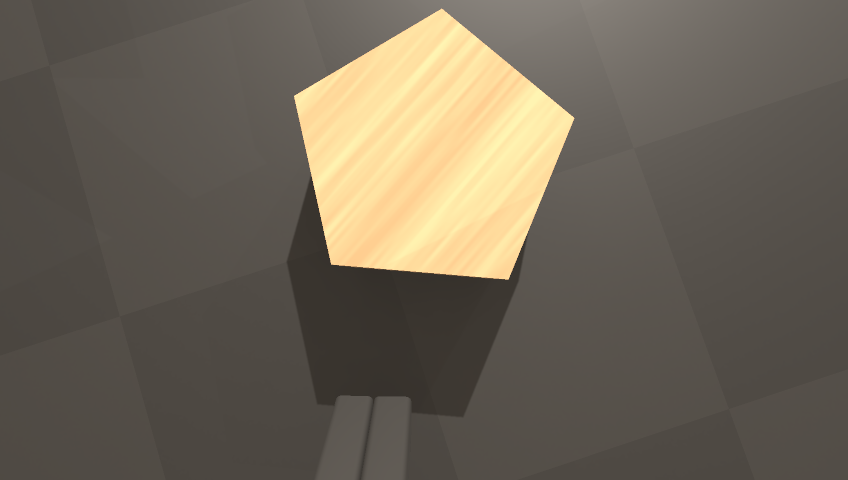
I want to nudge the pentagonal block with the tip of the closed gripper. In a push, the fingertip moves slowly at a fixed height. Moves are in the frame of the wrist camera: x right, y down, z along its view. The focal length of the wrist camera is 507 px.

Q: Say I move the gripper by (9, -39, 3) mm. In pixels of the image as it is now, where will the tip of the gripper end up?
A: (421, 207)

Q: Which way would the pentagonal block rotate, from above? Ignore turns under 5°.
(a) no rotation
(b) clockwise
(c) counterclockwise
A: a
